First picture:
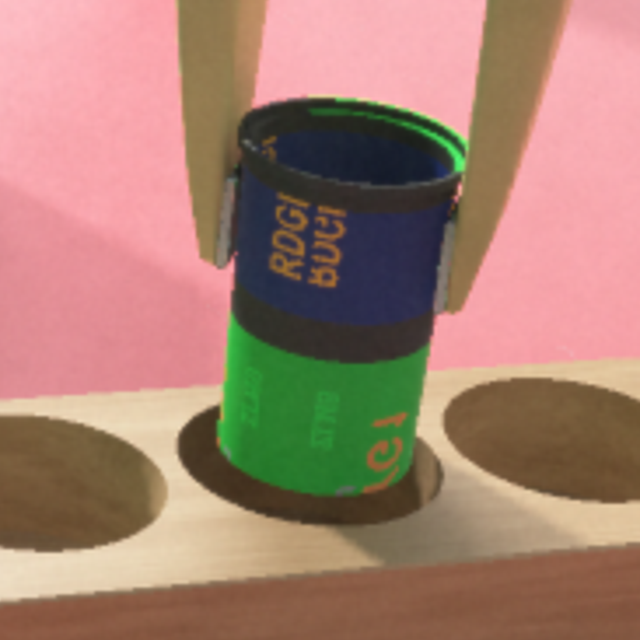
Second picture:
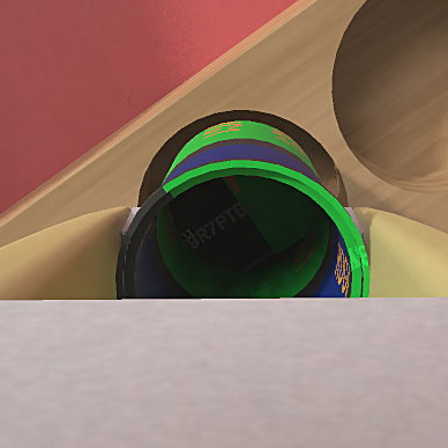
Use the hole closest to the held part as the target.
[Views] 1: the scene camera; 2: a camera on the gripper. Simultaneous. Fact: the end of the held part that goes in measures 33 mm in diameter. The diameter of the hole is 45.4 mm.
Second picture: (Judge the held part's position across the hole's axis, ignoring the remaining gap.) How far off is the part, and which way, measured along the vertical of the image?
4.0 mm toward the top

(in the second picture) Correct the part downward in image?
Yes
